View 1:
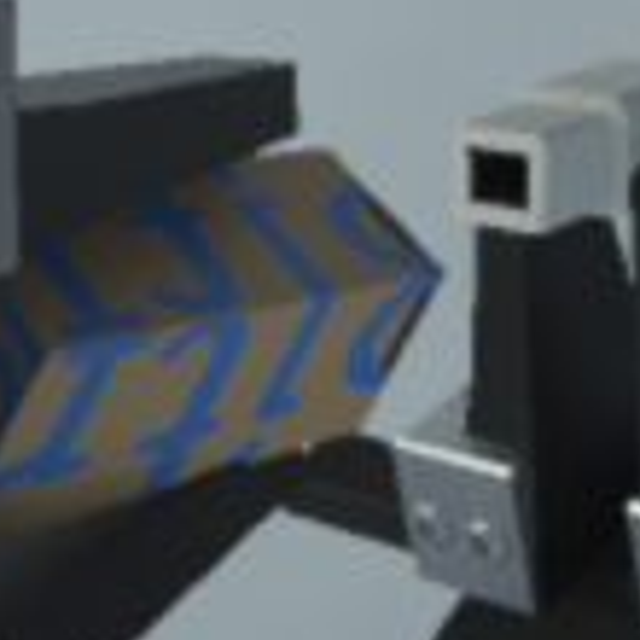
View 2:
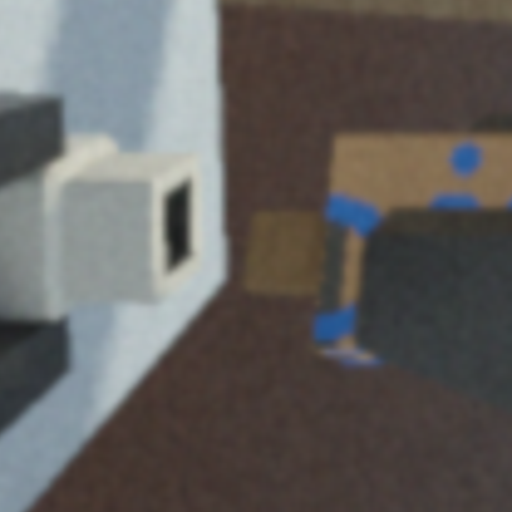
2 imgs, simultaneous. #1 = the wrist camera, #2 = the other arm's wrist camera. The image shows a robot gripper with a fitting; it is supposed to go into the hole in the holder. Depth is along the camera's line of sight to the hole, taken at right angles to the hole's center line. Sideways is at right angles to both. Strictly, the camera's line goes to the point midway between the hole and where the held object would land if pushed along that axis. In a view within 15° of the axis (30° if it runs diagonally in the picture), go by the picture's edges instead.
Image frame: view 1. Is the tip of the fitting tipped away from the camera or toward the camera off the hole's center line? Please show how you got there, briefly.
If it were straight, the fitting would be seen about 51° from end-on
It's seen about 46° from end-on
Its tail end leans 51 - 46 = 5° toward the camera, so its tip points away from the camera
So: away
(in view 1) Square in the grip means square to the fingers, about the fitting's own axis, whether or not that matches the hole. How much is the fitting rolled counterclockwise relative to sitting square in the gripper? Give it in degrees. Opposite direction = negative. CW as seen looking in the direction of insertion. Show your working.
Across its tip, its midline runs from [405, 288] to [426, 250]
Square in the fingers, that would run from [413, 293] to [419, 246]
So it's rolled about 29° clockwise
So: -29
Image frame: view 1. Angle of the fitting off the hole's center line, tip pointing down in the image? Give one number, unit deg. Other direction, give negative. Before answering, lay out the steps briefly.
Tip at [416, 269]
30 mm back along its center line: [100, 333]
If it were straight, that would be at [84, 407]
The difference has a component of 63.9 px up in the image
At about 14.1 px/mm, that's 63.9 / 14.1 = 4.5 mm
Its tail end leans asin(4.5 / 30) = 9° that way, so its tip points down in the image
So: 9
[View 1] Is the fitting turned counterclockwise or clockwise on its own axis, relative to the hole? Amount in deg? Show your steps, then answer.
Across its tip, its midline runs from [405, 288] to [426, 250]
Matched to the hole, that would run from [413, 293] to [419, 246]
So it's rolled about 28° clockwise
So: clockwise, 28°
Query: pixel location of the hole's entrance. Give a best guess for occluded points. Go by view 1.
[497, 178]
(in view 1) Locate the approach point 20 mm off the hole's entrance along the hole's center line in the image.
[317, 245]
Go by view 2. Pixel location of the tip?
[252, 252]
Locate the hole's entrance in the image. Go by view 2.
[178, 226]
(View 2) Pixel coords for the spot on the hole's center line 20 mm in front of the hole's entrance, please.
[377, 228]
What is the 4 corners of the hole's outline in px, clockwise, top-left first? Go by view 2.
[164, 196], [189, 179], [191, 254], [166, 274]
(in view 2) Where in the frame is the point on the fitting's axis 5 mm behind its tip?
[308, 251]
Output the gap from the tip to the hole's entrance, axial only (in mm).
10.1 mm
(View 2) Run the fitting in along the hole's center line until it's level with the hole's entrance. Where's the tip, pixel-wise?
[149, 251]
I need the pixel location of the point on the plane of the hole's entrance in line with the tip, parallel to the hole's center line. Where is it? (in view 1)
[501, 234]
